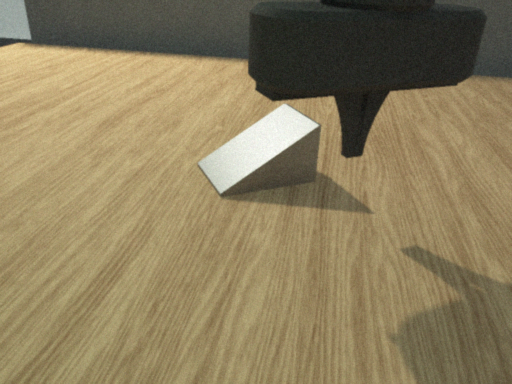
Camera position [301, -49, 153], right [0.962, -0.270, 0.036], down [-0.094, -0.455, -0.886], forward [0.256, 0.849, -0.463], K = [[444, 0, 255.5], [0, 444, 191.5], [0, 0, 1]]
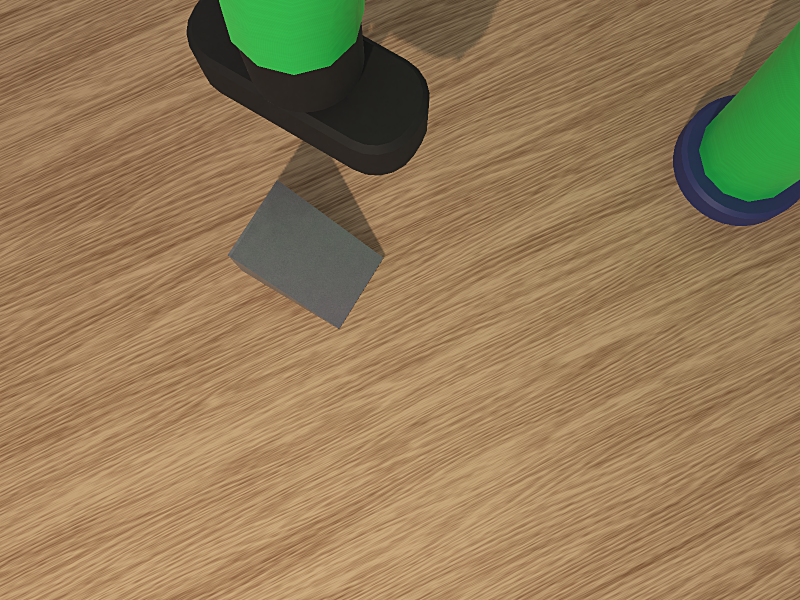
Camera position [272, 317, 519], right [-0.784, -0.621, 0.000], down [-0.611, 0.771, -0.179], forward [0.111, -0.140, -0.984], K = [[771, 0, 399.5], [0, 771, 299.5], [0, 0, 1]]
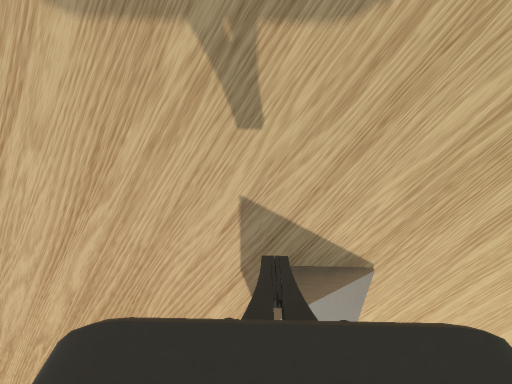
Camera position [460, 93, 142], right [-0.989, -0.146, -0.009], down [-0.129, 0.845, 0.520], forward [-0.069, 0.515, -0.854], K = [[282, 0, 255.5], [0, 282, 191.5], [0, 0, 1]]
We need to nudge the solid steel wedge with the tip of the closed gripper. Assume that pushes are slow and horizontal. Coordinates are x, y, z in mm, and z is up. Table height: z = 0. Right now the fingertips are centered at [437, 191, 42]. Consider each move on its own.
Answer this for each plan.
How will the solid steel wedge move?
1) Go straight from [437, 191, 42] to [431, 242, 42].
It slides, and turns counterclockwise by about 5° (seen from above).
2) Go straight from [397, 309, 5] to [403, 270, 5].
It slides along with almost no turn.
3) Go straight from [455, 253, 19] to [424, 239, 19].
It slides, and turns clockwise by about 25° (seen from above).
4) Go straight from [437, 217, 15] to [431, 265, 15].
It slides, and turns counterclockwise by about 25° (seen from above).
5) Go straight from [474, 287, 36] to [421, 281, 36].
It slides, and turns counterclockwise by about 10° (seen from above).
